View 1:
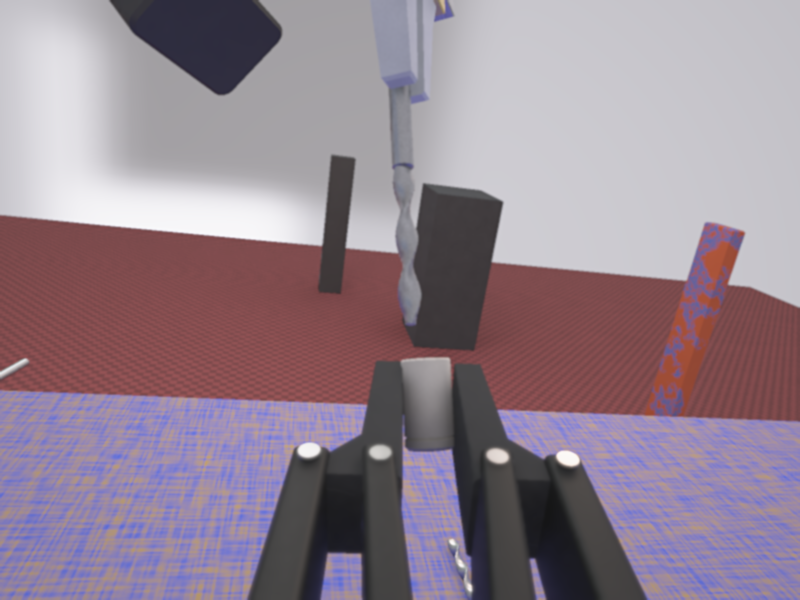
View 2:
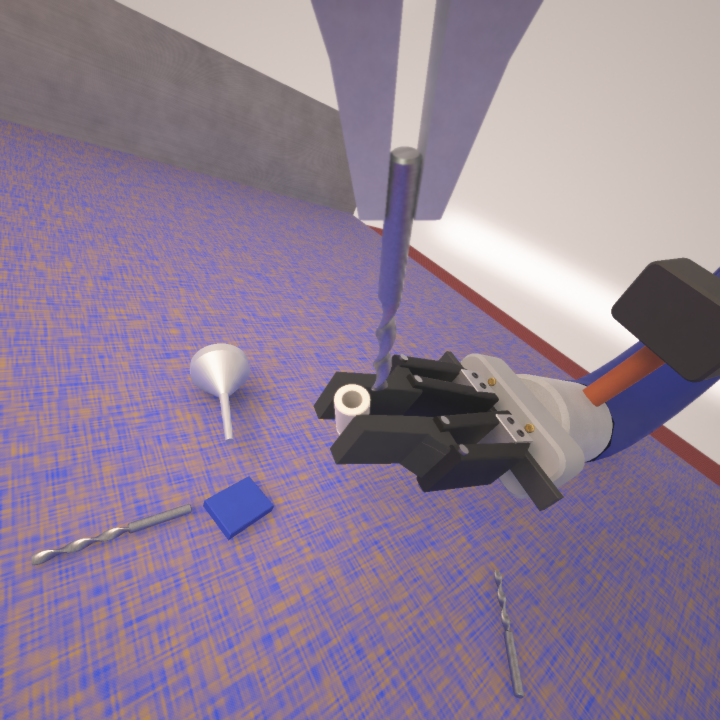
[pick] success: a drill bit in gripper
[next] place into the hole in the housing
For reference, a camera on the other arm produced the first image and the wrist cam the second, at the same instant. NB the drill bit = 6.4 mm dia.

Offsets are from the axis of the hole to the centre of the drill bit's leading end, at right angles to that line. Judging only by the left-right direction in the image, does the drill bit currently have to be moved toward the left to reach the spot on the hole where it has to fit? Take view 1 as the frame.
No

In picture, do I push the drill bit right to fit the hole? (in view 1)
Yes

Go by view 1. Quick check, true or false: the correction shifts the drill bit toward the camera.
False

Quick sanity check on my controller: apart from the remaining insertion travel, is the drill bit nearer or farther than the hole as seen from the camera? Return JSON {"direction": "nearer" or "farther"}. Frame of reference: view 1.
{"direction": "nearer"}
